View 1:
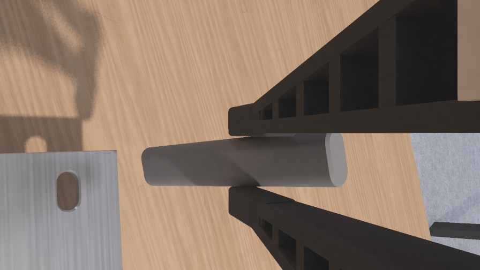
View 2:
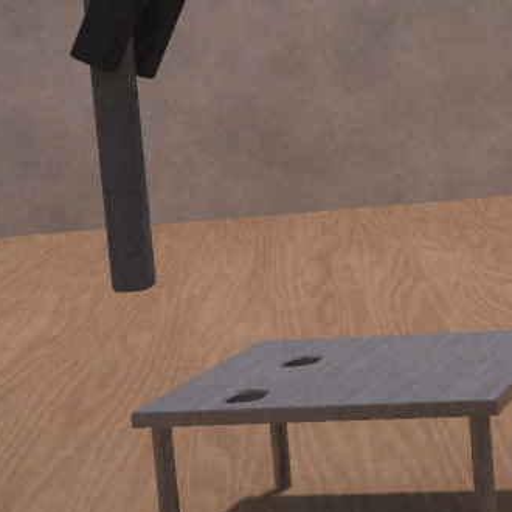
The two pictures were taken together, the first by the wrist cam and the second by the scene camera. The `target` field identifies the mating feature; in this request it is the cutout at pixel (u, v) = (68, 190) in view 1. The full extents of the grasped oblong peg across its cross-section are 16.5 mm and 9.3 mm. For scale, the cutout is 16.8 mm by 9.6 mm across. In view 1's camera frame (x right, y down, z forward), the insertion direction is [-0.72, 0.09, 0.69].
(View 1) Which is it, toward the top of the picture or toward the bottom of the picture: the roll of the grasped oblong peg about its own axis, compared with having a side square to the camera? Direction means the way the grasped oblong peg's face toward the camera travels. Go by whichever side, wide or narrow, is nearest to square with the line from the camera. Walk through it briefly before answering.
Across its tip, its midline runs from (148, 149) to (153, 183)
Square to the camera, that would run from (150, 149) to (151, 183)
So it's rolled about 9° toward the bottom of the picture
Final answer: Down

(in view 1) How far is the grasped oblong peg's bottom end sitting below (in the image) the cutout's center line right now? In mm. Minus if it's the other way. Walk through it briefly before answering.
Tip at (151, 166), cutout at (68, 190)
Gap along the axis ≈ 29.0 mm
Pushed straight in, it lands at (116, 169)
Its miss has a component of 19.8 px toward the top of the picture
Scale that way ≈ 2.21 px/mm
Offset = 19.8 / 2.21 = 9.0 mm
Final answer: -9.0

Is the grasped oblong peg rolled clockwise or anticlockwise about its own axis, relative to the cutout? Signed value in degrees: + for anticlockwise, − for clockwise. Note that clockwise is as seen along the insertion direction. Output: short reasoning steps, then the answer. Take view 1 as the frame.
Across its tip, its midline runs from (148, 149) to (153, 183)
Matched to the cutout, that would run from (150, 149) to (151, 183)
So it's rolled about 8° anticlockwise
Final answer: 8

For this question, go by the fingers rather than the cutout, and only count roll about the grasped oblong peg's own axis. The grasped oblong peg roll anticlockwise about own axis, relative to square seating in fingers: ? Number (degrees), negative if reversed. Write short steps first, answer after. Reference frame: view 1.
Across its tip, its midline runs from (148, 149) to (153, 183)
Square in the fingers, that would run from (150, 149) to (151, 183)
So it's rolled about 8° anticlockwise
Final answer: 8

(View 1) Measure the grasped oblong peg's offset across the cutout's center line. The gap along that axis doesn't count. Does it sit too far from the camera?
Yes.

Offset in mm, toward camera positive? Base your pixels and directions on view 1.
-22.8 mm

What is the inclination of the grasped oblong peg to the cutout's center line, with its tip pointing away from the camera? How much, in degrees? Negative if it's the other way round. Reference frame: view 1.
0

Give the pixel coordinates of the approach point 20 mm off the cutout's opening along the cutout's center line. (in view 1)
(89, 190)

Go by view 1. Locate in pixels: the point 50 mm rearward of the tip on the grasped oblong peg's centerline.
(234, 162)

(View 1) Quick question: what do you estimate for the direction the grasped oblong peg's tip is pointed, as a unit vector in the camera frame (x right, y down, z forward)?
[-0.72, 0.08, 0.69]

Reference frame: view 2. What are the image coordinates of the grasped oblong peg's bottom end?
(134, 288)

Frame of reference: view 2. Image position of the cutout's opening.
(245, 396)

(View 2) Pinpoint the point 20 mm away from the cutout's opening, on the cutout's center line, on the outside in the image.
(238, 316)

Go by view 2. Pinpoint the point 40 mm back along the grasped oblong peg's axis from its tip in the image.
(118, 124)

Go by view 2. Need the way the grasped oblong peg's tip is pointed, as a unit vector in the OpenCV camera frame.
[0.08, 0.99, 0.15]

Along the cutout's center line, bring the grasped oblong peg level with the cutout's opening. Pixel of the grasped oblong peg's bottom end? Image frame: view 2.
(146, 405)

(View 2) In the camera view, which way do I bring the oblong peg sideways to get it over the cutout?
To the right

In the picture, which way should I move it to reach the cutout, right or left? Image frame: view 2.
right
